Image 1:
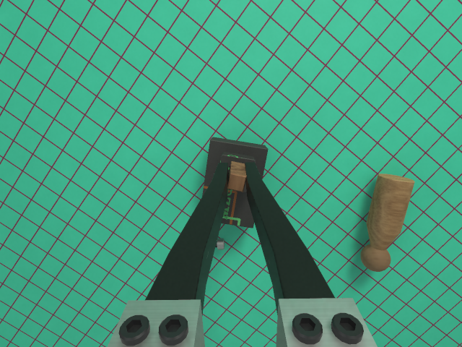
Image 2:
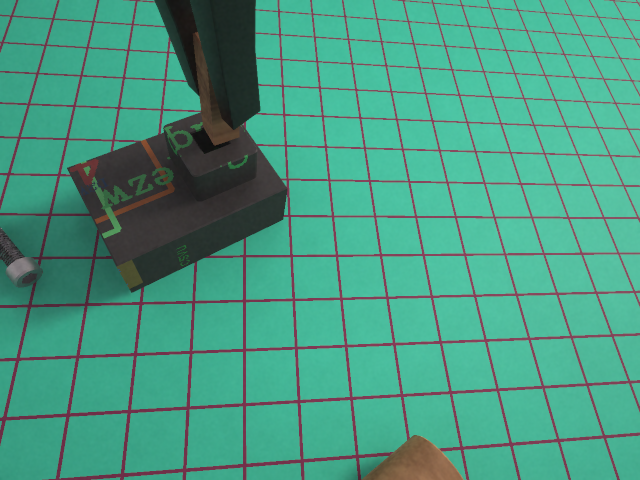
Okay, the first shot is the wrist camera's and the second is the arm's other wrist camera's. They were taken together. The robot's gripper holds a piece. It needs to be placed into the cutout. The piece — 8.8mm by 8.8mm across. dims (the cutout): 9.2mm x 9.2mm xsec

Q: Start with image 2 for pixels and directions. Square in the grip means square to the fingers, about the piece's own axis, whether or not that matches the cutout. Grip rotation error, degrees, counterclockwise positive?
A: -13°
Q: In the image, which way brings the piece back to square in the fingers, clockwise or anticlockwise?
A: anticlockwise
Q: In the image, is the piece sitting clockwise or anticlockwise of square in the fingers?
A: clockwise
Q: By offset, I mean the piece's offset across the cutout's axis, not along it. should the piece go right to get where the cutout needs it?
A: no
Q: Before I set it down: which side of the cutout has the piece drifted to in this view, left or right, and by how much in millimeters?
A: Right, 3.6 millimeters
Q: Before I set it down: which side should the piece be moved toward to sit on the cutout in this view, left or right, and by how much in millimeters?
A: Left, 3.6 millimeters
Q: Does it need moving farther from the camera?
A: No.
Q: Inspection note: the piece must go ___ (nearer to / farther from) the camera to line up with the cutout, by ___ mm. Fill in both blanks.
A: Nearer to, 1.6 mm
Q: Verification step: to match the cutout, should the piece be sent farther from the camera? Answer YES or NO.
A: NO
